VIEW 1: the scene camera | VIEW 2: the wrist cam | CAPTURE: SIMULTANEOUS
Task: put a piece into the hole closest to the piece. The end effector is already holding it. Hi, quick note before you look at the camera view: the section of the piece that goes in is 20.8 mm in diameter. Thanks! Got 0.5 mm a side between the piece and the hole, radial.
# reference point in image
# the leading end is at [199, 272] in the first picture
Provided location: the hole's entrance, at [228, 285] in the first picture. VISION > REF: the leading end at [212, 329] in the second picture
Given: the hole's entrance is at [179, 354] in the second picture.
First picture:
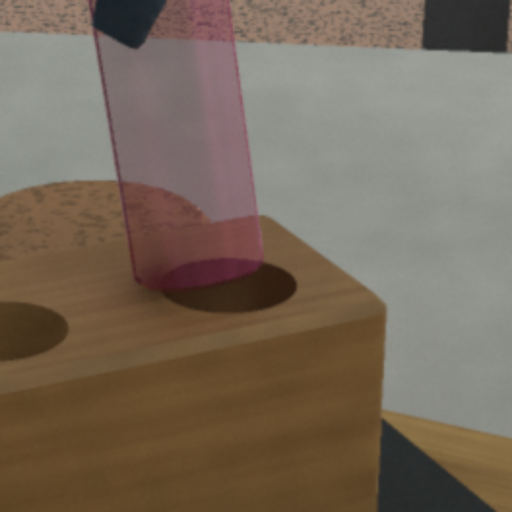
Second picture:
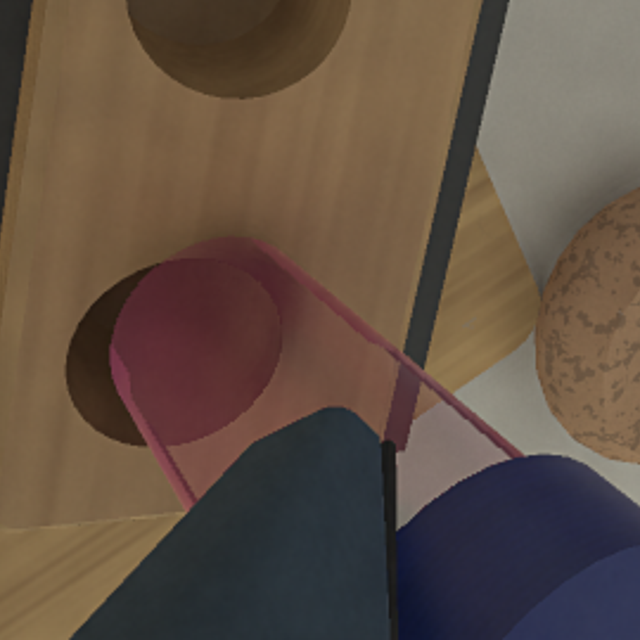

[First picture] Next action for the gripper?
Swing the piece's back end 8° right and 7° towards the camera, pivoting on its leading end. Shift the piece 0.45 cm right and 0.06 cm towards the camera. Then push it straight in.
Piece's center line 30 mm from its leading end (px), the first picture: [170, 81]
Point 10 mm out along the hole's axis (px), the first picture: [228, 225]
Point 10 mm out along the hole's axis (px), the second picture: [194, 409]
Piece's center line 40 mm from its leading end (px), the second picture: [420, 575]
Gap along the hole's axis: 0.18 cm
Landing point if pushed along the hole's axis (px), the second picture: [209, 320]
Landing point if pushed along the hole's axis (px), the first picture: [199, 283]
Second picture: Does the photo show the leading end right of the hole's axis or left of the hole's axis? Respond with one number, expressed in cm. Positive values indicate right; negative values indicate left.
0.38
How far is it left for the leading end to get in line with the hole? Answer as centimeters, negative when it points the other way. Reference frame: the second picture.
0.38
